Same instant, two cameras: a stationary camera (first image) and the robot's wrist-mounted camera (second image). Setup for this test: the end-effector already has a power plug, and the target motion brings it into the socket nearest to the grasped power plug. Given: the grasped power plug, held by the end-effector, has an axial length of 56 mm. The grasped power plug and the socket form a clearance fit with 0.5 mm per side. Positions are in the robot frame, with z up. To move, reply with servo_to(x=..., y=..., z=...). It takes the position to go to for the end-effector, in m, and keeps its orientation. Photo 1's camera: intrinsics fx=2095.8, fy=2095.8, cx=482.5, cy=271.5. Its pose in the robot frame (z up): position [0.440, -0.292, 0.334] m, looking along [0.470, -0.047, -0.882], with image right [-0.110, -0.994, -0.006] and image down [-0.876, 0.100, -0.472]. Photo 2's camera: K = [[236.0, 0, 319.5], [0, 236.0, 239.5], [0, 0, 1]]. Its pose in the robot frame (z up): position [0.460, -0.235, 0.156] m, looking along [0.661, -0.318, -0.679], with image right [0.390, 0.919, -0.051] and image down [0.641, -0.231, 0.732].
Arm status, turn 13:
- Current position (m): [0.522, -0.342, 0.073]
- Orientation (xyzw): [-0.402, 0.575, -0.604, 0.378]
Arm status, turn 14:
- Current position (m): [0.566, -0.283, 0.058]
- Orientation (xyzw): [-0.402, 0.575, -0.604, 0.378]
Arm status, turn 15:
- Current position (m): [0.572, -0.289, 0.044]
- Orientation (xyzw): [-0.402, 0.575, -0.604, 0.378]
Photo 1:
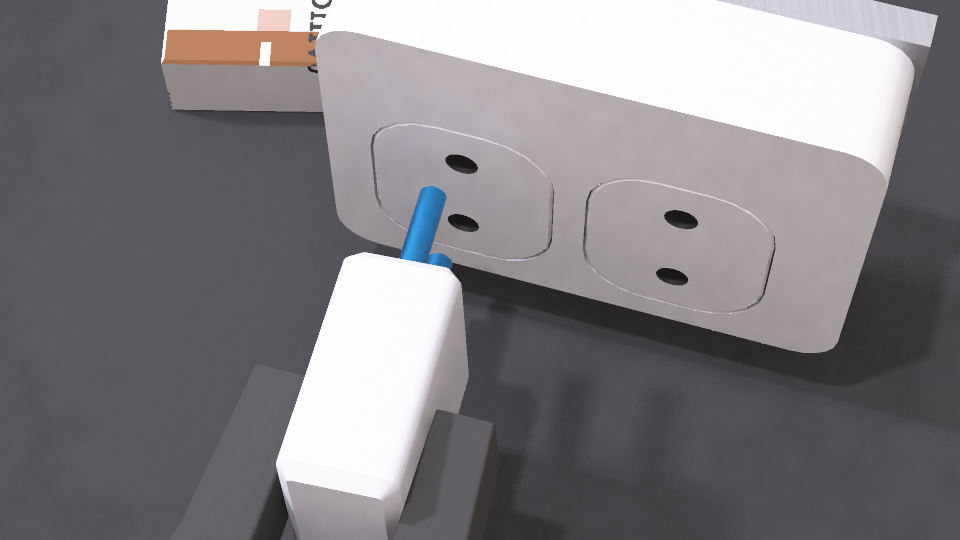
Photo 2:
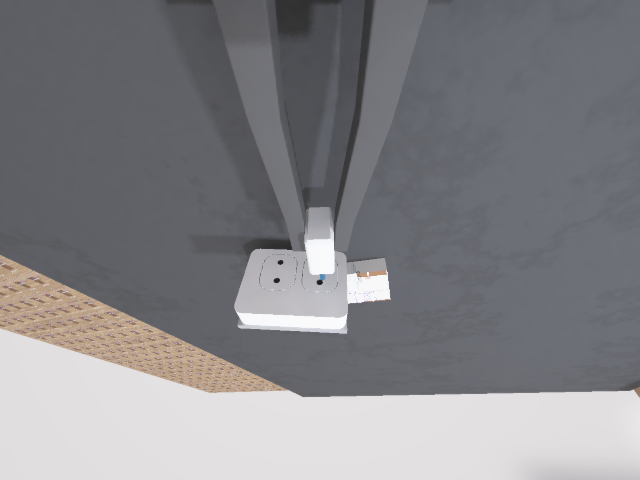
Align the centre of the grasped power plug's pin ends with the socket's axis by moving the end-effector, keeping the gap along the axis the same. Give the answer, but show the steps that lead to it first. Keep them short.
Now at [0.572, -0.289, 0.044]
Move by [-0.001, -0.002, 0.000]
x: 0.572 - 0.001 = 0.571
y: -0.289 - 0.002 = -0.291
z: 0.044 + 0.000 = 0.044
Final answer: servo_to(x=0.571, y=-0.291, z=0.044)
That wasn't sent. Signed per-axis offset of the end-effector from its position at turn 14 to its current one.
[0.006, -0.006, -0.014]
